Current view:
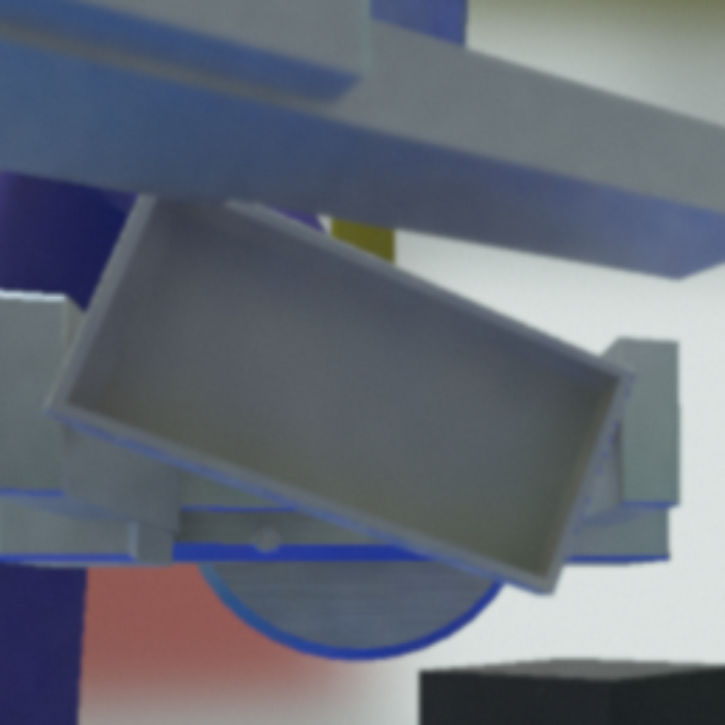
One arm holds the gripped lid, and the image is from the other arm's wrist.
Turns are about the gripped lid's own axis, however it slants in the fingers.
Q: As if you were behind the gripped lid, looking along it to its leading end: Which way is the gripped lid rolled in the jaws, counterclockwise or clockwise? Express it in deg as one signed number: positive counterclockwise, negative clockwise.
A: 21
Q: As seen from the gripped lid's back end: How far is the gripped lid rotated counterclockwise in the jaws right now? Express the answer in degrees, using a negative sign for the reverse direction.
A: 21
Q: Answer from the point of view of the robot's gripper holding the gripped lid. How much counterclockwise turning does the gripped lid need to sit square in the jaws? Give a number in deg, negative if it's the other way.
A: -21
